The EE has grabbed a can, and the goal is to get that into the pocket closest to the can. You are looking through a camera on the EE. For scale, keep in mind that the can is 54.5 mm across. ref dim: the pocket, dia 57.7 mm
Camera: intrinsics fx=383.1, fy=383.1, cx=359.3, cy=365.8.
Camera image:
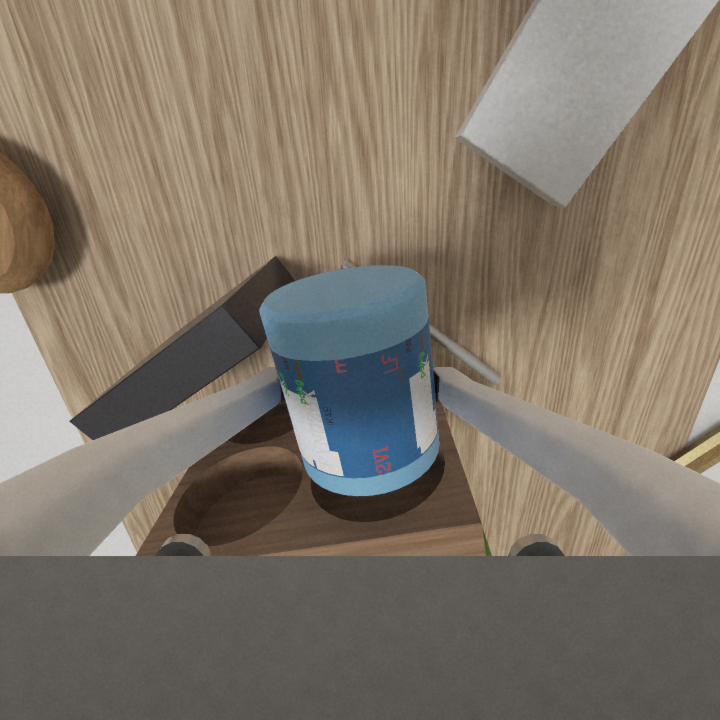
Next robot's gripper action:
Swing the can's rear end 3.6° left, pivoting on its leading end. Shift the can 3.1 mm farther from the camera. Then push it straight in.
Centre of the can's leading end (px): x=371, y=448
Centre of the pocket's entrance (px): x=376, y=466
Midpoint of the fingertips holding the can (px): x=359, y=378
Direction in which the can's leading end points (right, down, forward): [0.16, 0.88, 0.44]
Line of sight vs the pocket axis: 49.5°
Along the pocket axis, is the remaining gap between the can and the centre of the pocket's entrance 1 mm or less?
No
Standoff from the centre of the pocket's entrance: 12.1 mm
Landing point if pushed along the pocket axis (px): x=377, y=471
